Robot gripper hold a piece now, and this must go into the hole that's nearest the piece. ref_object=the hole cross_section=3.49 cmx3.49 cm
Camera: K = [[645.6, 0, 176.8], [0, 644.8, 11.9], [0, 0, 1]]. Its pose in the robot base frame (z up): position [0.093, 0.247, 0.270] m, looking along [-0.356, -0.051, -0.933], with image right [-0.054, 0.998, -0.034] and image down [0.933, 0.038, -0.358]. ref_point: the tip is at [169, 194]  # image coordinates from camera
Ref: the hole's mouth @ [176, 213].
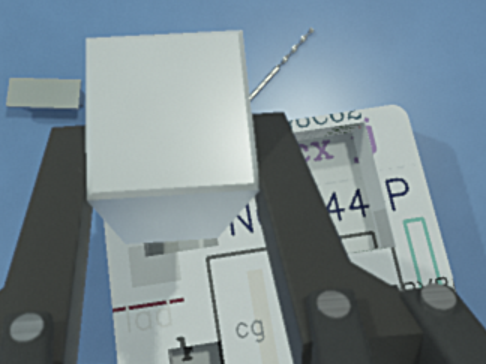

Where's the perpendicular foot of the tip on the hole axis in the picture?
[169, 198]
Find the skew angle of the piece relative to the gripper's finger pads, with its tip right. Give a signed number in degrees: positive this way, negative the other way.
-0.8
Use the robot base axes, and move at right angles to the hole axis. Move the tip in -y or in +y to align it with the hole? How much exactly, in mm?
0 mm
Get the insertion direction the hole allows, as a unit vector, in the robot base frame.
[0.00, 0.00, -1.00]
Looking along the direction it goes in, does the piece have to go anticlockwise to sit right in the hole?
Yes
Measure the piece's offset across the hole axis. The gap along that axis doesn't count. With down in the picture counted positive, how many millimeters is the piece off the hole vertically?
-2 mm
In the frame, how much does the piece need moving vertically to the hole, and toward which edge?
2 mm, toward the bottom edge
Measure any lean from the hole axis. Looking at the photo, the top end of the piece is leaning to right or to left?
right
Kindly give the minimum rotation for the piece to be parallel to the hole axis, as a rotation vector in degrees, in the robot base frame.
[2, 3, 0]
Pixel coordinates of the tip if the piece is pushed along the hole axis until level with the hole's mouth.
[176, 209]
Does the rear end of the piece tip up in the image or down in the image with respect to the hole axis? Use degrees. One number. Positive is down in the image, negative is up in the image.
-2.6
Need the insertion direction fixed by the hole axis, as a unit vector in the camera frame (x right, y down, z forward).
[0.03, 0.36, 0.93]
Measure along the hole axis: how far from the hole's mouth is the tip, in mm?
Unclear when looking along the axis: about 61 to 95 mm. A side view would help.
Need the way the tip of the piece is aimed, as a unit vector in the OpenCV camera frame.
[-0.01, 0.40, 0.92]
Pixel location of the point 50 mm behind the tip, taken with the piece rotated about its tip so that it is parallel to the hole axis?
[161, 177]
